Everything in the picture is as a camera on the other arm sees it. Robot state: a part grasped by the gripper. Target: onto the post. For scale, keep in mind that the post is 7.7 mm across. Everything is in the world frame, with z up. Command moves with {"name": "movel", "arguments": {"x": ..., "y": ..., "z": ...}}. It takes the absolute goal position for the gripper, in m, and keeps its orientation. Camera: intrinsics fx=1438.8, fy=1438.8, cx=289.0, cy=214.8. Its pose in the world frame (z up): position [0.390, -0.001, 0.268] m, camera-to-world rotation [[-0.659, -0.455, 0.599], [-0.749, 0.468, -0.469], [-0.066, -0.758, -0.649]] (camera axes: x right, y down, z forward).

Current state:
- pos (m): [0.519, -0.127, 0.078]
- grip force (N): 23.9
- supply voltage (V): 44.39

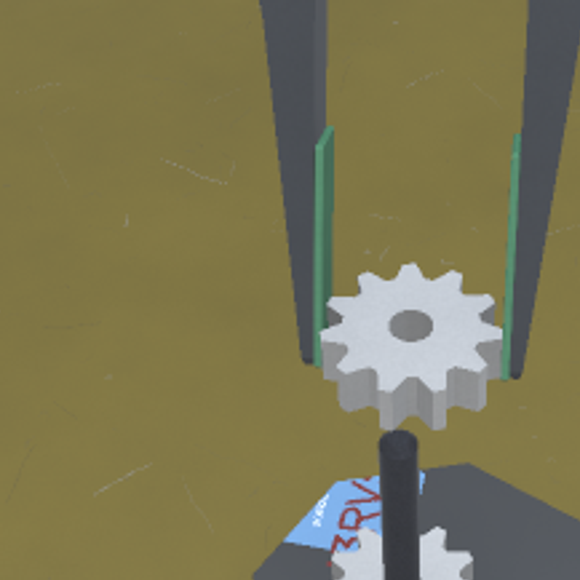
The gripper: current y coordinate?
-0.127
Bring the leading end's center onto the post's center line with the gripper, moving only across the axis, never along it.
{"name": "movel", "arguments": {"x": 0.520, "y": -0.125, "z": 0.078}}
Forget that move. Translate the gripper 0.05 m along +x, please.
{"name": "movel", "arguments": {"x": 0.569, "y": -0.127, "z": 0.078}}
